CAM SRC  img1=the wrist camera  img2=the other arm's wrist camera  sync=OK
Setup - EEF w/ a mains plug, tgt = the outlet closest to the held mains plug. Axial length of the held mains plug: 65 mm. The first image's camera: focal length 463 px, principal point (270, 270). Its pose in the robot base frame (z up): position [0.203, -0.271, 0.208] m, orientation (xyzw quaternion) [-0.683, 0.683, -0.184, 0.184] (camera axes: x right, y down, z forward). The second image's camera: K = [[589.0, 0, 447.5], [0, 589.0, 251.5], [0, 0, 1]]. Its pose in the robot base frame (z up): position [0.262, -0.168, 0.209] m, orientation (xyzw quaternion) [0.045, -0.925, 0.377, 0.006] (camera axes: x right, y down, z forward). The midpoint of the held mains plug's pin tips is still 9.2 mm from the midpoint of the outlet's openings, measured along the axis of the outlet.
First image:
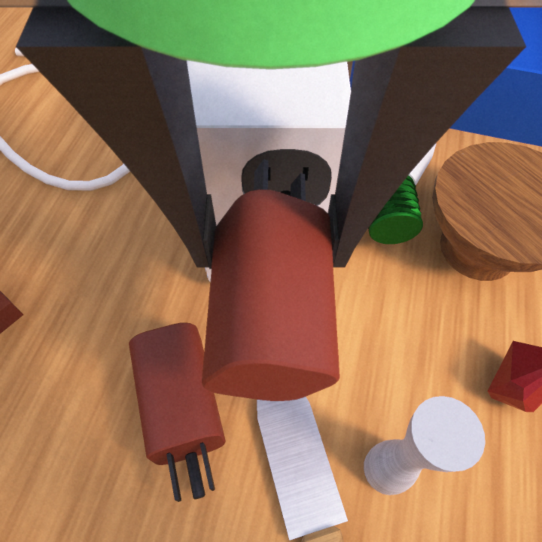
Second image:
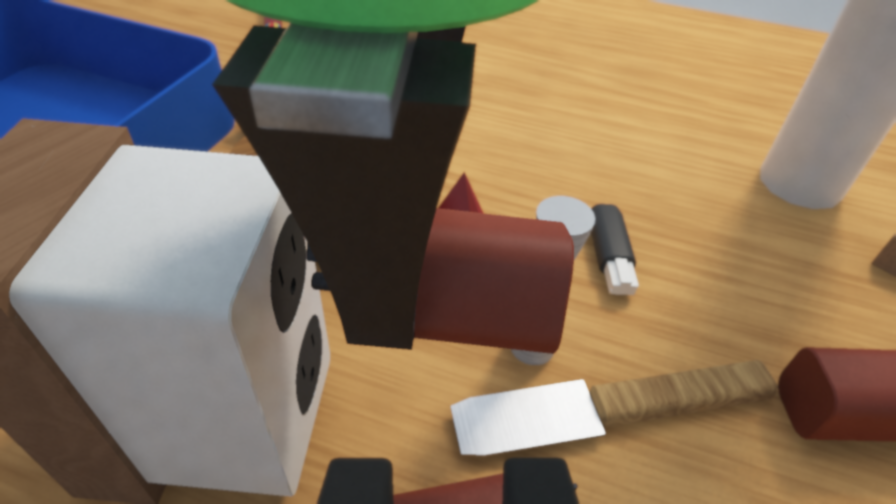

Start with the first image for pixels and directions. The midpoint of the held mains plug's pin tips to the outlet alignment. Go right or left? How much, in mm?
right, 4.7 mm

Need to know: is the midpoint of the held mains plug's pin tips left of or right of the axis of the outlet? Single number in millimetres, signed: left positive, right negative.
4.7

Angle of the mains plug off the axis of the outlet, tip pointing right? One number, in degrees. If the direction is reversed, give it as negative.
1

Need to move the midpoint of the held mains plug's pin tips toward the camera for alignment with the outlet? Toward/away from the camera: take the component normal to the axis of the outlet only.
no

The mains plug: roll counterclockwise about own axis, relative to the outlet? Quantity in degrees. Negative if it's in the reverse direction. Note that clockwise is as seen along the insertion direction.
-28

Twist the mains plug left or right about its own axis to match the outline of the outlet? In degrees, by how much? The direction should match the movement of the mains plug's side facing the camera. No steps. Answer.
left, 28°

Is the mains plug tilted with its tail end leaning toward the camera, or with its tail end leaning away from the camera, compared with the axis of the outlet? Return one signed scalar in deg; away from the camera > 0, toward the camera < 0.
1

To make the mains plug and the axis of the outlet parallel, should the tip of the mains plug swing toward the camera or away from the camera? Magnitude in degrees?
away, 1°

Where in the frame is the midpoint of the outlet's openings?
(286, 184)

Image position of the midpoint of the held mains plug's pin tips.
(271, 181)

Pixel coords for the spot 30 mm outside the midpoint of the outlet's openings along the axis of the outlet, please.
(287, 257)

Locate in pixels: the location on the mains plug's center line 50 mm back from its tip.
(269, 329)

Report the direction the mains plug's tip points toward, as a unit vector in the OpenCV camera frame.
[0.01, -0.87, 0.49]

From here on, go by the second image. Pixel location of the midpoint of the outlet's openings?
(290, 272)

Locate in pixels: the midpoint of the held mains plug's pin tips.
(313, 259)

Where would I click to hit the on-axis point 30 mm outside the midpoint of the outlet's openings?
(395, 282)

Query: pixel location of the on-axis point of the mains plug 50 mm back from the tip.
(503, 280)

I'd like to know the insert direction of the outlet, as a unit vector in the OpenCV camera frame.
[-1.00, -0.09, 0.02]

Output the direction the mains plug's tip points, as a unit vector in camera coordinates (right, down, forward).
[-0.99, -0.11, 0.02]

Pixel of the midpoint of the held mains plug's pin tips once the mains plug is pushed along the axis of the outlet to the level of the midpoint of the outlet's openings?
(278, 256)

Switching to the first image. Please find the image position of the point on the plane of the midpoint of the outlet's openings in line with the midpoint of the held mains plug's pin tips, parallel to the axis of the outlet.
(271, 160)

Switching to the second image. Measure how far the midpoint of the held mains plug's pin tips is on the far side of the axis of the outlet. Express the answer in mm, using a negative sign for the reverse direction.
-12.2
